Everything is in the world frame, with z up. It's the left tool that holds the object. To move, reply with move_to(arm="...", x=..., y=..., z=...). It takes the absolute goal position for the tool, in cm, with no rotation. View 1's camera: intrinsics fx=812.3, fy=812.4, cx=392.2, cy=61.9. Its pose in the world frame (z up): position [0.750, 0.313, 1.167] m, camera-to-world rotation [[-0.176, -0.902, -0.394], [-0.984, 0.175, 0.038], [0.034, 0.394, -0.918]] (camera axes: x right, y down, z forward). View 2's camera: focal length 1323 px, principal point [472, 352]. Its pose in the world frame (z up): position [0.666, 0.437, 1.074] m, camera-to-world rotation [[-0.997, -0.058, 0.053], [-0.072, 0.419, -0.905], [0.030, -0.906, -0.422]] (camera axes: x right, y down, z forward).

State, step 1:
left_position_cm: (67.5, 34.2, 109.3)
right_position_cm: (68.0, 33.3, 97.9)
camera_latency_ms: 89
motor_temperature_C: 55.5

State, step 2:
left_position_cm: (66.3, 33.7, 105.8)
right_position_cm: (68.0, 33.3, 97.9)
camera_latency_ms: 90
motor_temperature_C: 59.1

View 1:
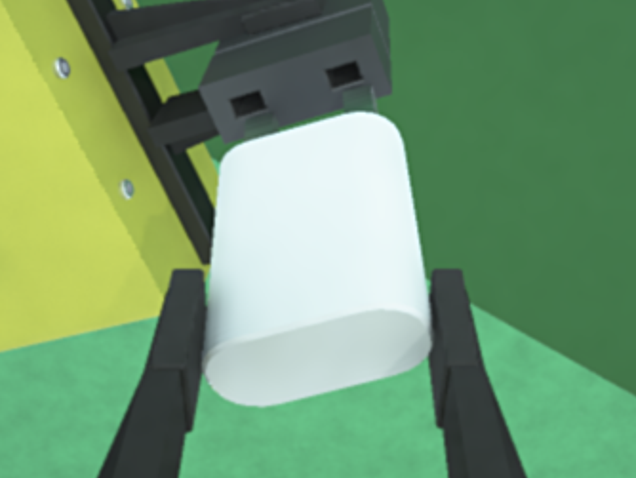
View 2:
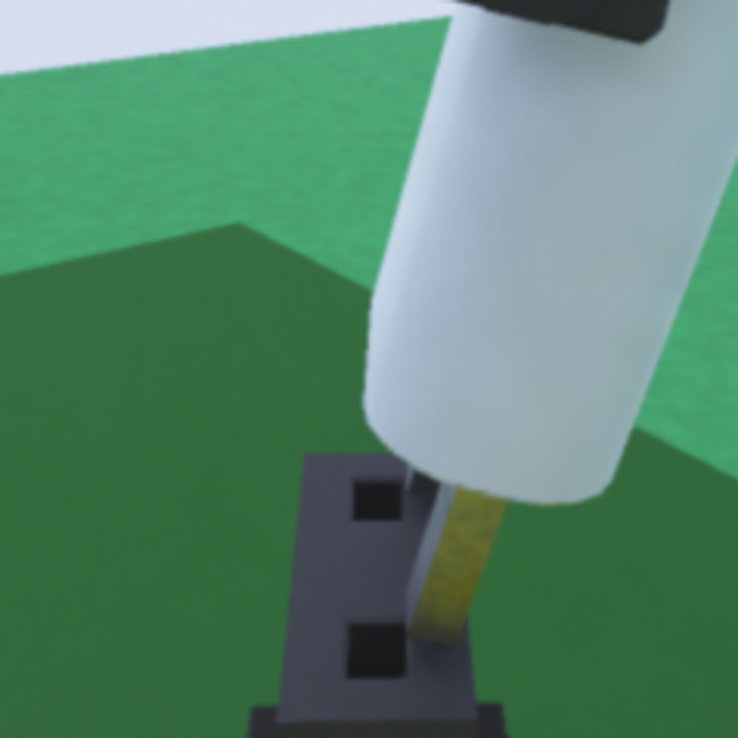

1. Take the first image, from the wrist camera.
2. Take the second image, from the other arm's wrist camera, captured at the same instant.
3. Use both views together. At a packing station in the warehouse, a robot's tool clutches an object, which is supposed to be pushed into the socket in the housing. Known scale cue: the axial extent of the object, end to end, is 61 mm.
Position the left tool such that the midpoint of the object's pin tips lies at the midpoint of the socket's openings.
move_to(arm="left", x=66.7, y=33.9, z=105.7)

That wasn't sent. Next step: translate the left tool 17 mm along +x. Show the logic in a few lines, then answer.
Now at (66.3, 33.7, 105.8)
Move by (1.7, 0.0, 0.0)
x: 66.3 + 1.7 = 68.0
y: 33.7 + 0.0 = 33.7
z: 105.8 + 0.0 = 105.8
Answer: move_to(arm="left", x=68.0, y=33.7, z=105.8)

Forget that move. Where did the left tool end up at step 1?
(67.5, 34.2, 109.3)
